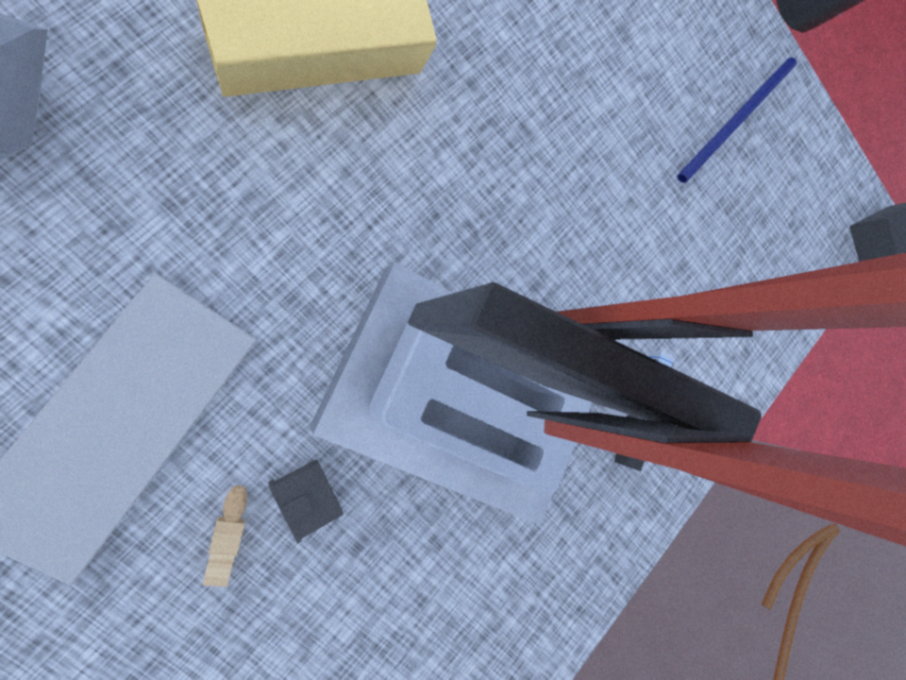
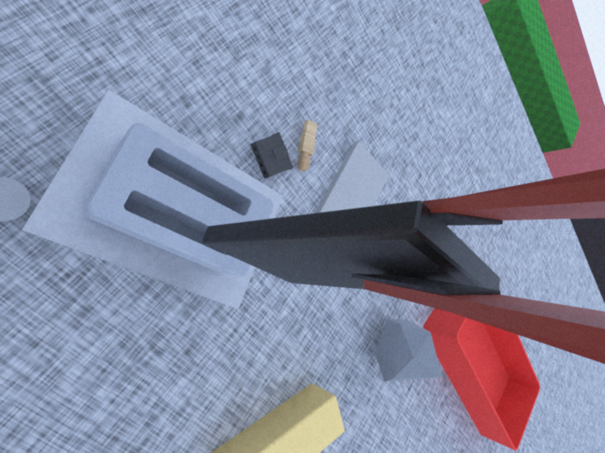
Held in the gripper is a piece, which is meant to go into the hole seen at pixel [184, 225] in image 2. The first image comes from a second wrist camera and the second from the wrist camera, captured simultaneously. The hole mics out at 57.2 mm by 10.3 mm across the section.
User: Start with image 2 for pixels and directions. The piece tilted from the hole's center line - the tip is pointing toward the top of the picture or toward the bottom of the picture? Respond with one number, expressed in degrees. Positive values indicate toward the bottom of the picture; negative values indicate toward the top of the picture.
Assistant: 1
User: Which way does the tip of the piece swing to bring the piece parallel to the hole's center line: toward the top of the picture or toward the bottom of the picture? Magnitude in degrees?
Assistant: 1 degree up
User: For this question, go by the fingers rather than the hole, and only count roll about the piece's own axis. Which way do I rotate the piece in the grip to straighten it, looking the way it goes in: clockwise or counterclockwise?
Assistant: counterclockwise
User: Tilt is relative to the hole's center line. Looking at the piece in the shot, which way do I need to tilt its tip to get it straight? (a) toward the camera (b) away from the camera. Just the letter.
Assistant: b
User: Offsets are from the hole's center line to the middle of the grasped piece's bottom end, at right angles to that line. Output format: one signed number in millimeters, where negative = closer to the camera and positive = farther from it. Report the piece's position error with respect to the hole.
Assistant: 24
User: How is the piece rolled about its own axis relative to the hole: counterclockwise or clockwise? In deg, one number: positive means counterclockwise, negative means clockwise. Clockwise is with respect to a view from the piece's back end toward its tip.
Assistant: 1
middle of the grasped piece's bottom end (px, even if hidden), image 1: (483, 345)
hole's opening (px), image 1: (508, 383)
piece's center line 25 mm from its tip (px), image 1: (503, 349)
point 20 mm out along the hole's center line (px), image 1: (530, 387)
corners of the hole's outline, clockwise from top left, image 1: (454, 342), (567, 398), (558, 420), (444, 366)
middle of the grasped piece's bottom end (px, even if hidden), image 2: (253, 257)
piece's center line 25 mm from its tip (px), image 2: (288, 257)
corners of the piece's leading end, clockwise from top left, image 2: (208, 227), (294, 269), (291, 282), (202, 242)
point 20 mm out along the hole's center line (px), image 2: (197, 223)
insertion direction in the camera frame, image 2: [-0.58, 0.05, 0.81]
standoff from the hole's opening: 29 mm
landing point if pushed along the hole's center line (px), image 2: (228, 255)
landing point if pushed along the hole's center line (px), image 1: (455, 344)
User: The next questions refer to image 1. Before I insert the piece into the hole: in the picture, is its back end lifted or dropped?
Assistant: Dropped
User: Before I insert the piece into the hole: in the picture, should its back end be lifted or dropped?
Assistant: Lifted
